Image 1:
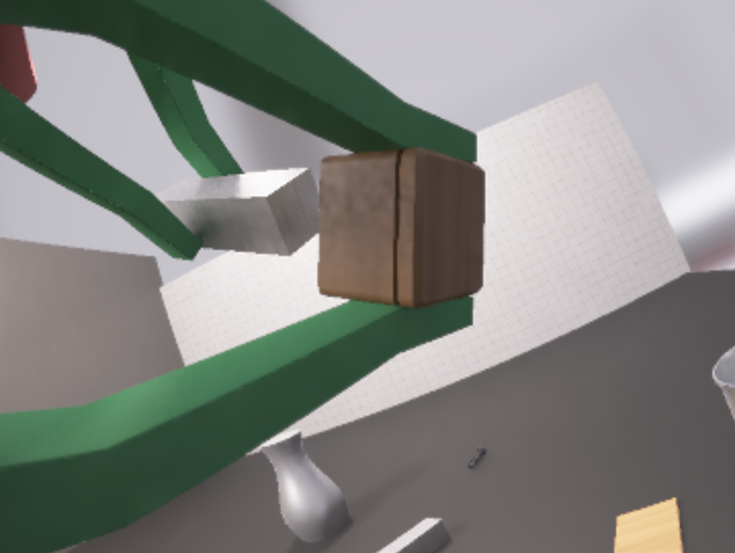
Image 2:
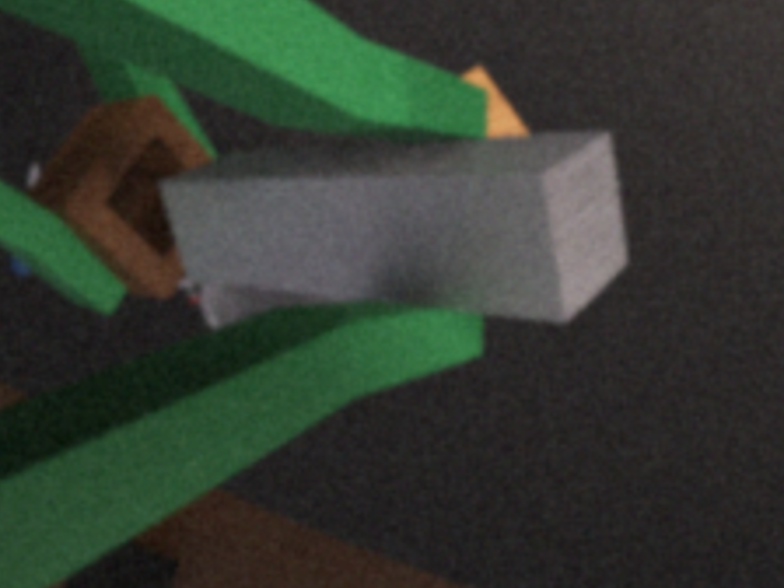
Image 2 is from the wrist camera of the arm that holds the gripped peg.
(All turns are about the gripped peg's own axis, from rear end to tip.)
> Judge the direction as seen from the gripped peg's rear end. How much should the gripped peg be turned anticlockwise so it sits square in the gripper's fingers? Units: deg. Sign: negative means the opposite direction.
-21
